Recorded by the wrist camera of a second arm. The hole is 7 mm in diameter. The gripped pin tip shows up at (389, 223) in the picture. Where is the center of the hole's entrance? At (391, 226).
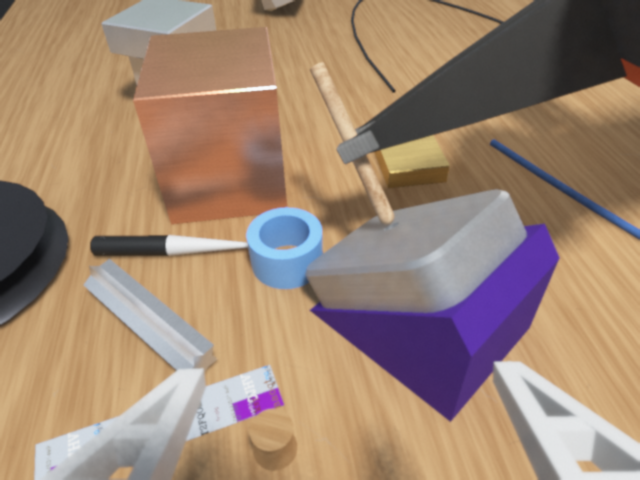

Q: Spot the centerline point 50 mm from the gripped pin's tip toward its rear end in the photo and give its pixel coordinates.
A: (340, 118)
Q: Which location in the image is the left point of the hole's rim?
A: (383, 230)
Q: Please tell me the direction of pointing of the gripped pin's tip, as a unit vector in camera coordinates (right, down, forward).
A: [0.43, 0.90, 0.04]
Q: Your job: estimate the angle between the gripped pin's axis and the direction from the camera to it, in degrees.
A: 85°
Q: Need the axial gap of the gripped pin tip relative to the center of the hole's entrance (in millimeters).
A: 1.5 mm
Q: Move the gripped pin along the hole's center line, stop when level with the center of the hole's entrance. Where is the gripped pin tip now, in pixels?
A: (391, 226)
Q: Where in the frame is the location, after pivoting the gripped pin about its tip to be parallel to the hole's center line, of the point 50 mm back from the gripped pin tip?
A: (336, 119)
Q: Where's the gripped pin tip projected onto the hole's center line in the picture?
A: (389, 223)
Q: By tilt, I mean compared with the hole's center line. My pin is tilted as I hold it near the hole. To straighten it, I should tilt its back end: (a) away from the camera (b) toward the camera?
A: b
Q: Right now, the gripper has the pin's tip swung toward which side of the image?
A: Left
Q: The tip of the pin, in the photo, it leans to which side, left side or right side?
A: left
